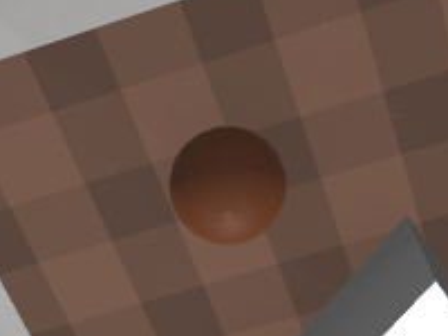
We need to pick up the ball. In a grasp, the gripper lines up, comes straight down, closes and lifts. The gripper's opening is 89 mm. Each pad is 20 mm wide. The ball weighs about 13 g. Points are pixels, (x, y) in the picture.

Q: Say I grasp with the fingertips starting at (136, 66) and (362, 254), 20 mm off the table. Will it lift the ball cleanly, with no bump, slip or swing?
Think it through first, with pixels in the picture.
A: Way in: clear.
The fingers overlap it by 14 mm from their tips.
Width at the pads: 32 mm
Once gripped, the pads press on it about 15° from head-on.
Weight: about 13 g
Center of mass: (227, 184), 9 mm horizontally from the middle of where it's gripped
The pads can hold that.
Answer: Yes
